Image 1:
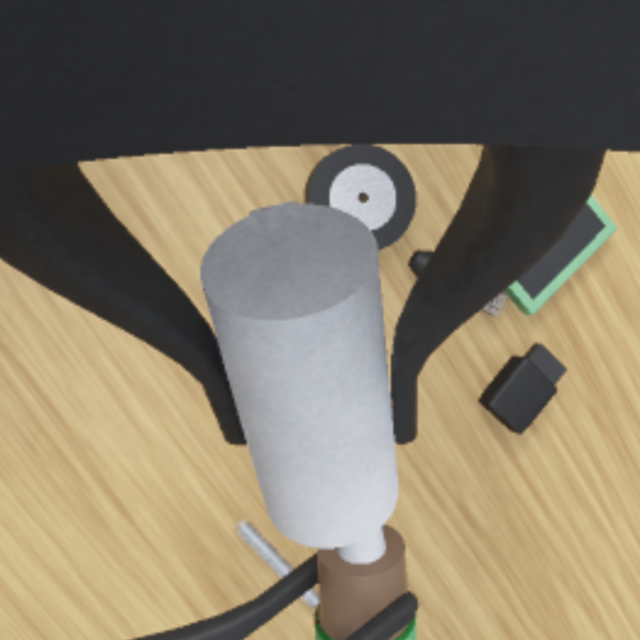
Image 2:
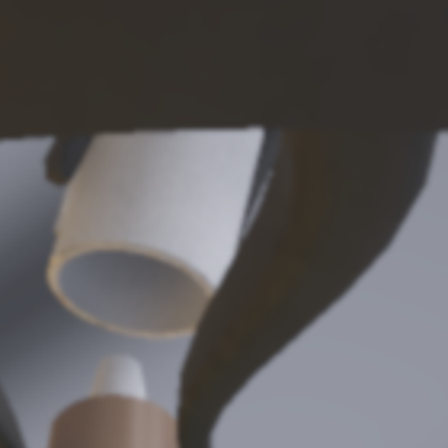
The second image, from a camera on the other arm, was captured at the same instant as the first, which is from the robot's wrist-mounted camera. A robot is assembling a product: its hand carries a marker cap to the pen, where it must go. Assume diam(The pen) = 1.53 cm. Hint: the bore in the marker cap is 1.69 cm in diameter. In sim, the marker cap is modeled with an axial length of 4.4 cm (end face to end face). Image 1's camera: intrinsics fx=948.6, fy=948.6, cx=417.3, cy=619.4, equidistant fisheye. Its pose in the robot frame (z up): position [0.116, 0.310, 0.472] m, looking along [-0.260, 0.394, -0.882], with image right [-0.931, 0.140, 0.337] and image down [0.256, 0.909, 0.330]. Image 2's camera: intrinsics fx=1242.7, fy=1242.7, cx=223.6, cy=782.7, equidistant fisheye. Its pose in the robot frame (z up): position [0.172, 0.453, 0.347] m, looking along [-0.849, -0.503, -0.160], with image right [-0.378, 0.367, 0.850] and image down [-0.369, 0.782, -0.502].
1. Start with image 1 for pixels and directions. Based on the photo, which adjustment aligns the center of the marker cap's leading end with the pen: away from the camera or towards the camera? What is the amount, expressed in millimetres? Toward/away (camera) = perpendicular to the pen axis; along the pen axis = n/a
Away, 5.3 mm

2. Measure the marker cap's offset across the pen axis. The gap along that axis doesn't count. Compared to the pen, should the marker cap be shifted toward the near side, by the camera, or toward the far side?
Toward the far side, 5.3 mm.
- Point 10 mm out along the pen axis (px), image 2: [123, 305]
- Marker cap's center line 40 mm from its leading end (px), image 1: [292, 284]
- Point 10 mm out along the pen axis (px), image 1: [356, 442]
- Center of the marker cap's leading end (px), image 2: [133, 293]
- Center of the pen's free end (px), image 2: [119, 368]
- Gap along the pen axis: 5.3 mm

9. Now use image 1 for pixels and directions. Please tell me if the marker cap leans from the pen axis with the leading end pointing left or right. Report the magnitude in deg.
Right, 4 deg
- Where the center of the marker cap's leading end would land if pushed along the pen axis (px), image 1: [333, 521]

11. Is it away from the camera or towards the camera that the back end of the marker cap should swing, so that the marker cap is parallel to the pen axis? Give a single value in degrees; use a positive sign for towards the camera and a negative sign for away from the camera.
-17
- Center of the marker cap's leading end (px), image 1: [331, 492]
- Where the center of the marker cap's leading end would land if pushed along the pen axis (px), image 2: [131, 328]
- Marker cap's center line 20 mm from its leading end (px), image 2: [171, 153]
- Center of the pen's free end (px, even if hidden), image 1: [359, 497]

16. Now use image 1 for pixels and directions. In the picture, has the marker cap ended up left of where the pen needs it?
Yes

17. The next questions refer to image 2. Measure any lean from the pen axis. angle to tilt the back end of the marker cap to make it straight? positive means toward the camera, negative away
-15°

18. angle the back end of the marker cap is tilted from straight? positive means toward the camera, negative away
+15°
